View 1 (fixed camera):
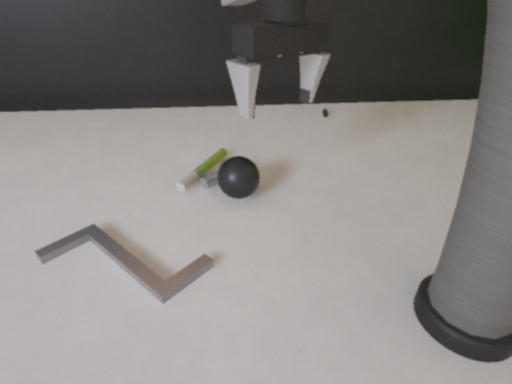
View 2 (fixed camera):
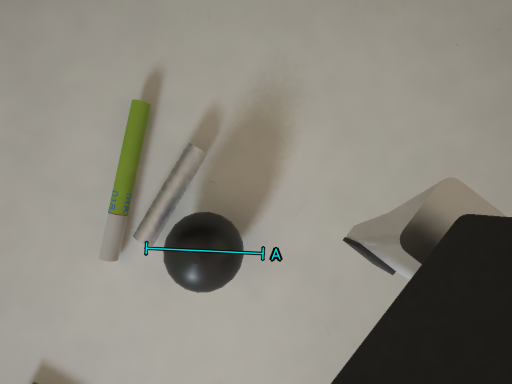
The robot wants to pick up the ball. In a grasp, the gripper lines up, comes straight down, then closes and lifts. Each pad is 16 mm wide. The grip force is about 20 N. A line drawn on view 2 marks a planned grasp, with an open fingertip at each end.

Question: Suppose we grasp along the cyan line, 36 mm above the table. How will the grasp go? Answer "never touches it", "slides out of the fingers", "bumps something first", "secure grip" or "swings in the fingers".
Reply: secure grip

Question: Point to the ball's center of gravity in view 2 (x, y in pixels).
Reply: (204, 251)
